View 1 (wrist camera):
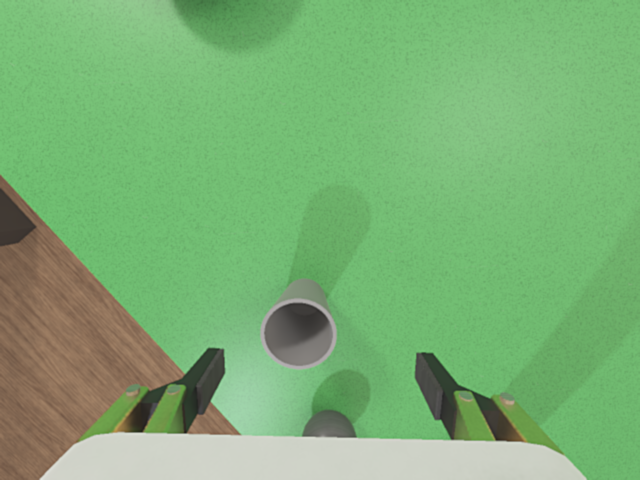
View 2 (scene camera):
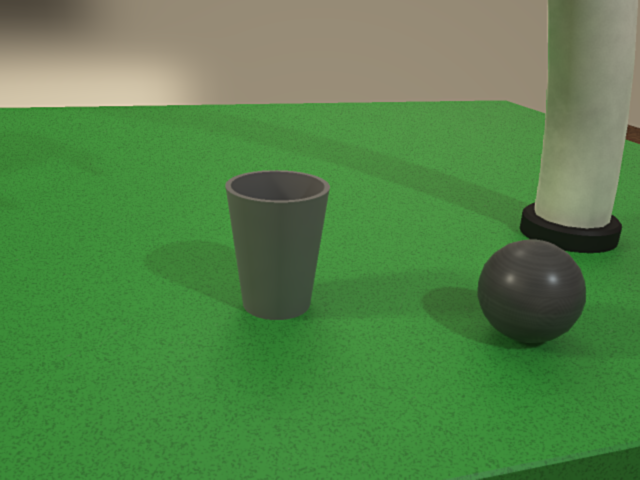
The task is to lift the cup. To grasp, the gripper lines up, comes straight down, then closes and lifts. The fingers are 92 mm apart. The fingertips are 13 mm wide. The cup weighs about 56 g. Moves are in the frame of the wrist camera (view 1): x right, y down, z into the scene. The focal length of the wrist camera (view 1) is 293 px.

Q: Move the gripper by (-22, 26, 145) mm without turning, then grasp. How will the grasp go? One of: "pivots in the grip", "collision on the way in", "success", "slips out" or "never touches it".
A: success

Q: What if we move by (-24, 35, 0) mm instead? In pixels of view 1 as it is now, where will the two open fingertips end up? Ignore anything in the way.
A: (175, 432) and (365, 436)

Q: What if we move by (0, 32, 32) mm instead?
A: (242, 392) and (397, 395)

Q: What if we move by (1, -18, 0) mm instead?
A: (228, 324) and (417, 328)

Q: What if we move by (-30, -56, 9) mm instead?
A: (173, 244) and (351, 247)

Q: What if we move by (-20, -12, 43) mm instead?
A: (215, 313) and (360, 316)

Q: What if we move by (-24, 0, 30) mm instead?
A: (200, 339) and (356, 343)

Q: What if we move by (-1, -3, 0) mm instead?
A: (222, 353) and (411, 357)

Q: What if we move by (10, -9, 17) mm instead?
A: (254, 331) and (424, 335)
